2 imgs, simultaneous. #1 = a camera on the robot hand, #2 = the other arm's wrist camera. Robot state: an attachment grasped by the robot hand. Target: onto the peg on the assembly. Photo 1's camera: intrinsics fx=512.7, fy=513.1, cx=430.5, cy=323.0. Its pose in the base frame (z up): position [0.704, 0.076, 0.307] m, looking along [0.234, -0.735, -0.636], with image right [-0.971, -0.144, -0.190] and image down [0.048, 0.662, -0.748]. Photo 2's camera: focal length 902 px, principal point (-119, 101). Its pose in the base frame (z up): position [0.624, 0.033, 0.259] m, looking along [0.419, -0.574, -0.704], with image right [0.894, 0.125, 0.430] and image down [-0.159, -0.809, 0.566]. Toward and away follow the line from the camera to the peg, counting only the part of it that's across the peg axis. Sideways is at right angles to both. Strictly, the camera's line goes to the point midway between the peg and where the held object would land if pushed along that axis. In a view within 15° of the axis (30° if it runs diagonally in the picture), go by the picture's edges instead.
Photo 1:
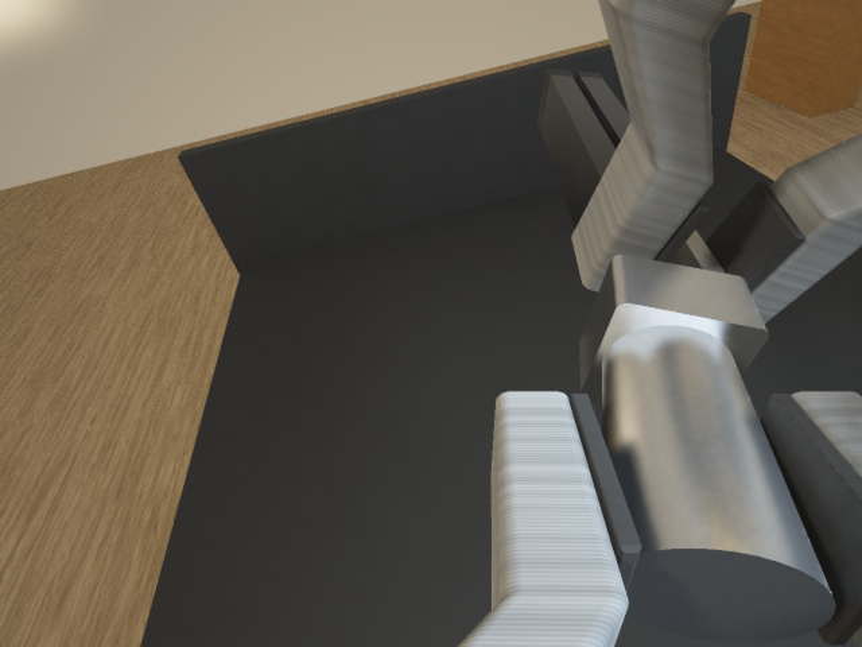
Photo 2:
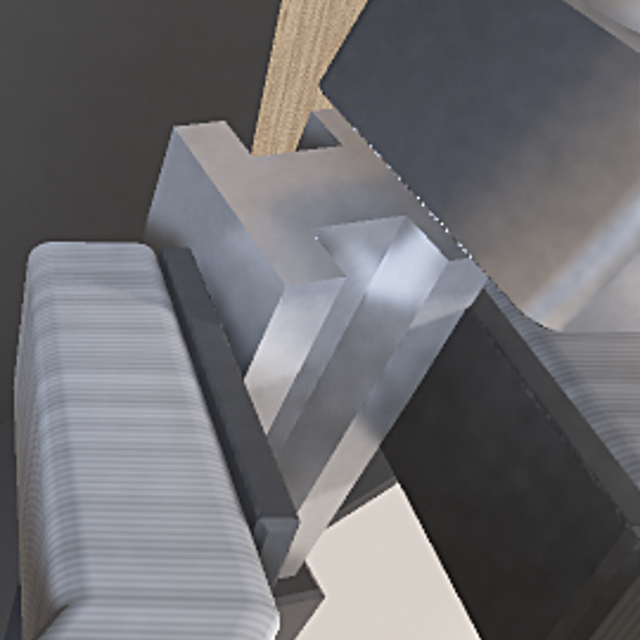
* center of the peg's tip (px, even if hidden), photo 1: (687, 331)
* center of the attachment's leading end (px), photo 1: (655, 314)
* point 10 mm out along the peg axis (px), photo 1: (706, 367)
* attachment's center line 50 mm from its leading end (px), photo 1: (708, 589)
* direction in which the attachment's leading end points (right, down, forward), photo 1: [0.21, -0.63, 0.75]
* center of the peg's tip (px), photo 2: (327, 185)
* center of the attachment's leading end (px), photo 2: (546, 194)
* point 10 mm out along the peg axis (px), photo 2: (376, 72)
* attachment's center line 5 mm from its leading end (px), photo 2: (596, 135)
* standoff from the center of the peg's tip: 3.9 mm
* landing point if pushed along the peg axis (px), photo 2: (518, 236)
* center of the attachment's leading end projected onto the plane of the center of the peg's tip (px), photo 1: (649, 301)

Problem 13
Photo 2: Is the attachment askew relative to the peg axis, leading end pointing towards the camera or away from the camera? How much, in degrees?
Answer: towards, 8°

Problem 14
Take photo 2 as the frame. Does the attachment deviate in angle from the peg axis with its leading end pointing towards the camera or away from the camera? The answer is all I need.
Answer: towards

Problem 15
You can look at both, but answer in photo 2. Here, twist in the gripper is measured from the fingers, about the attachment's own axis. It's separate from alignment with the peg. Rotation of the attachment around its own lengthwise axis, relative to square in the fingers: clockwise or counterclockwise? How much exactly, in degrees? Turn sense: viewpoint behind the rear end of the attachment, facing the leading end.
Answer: clockwise, 6°

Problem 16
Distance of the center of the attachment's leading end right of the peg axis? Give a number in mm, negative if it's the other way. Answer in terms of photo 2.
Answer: 11.7

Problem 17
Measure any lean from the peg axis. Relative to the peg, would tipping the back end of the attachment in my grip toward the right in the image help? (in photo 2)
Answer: No

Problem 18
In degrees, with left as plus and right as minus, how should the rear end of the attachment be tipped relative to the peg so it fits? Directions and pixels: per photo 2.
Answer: +6°

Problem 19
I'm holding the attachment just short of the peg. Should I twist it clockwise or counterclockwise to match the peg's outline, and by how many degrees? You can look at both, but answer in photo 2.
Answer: Counterclockwise, 2 degrees.
